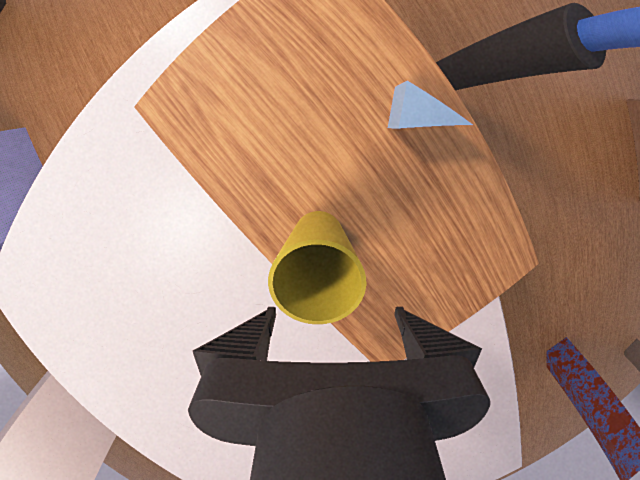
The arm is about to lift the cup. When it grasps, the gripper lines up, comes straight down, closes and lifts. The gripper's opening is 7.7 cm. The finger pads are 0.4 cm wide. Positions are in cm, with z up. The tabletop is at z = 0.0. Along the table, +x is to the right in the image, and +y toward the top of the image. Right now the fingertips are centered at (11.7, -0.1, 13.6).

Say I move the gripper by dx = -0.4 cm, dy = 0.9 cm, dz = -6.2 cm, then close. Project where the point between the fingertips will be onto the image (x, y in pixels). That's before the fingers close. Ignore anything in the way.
(327, 258)

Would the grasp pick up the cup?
No.
